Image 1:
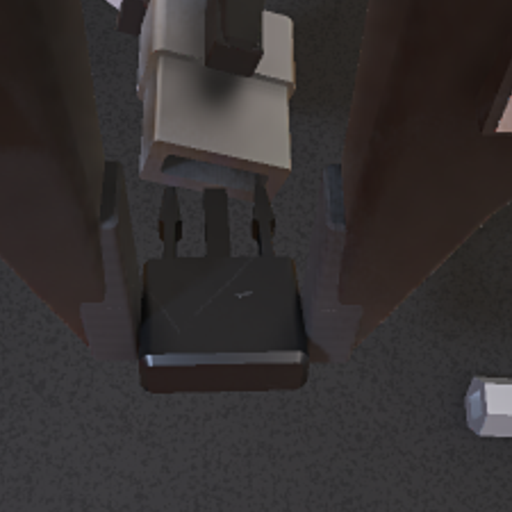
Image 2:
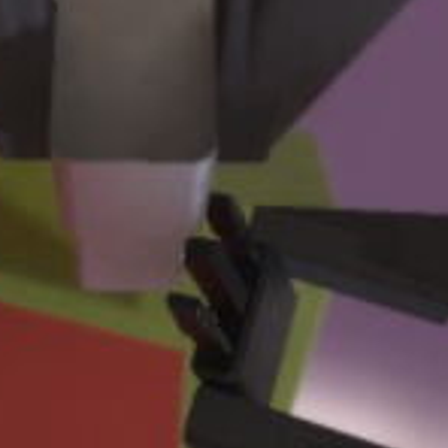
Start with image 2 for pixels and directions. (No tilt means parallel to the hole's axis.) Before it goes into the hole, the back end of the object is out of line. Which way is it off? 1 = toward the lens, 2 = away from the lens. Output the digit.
1
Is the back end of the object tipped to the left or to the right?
right
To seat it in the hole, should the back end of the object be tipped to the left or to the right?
left
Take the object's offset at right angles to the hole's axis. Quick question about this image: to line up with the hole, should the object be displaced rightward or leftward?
It should be displaced leftward.
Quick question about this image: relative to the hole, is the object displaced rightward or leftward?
It's displaced rightward.
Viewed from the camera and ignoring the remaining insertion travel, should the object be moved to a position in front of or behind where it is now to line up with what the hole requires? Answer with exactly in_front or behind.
behind
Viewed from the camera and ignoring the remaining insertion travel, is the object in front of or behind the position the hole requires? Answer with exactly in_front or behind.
in_front
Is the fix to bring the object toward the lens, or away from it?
Away from the lens, 2.0 mm.
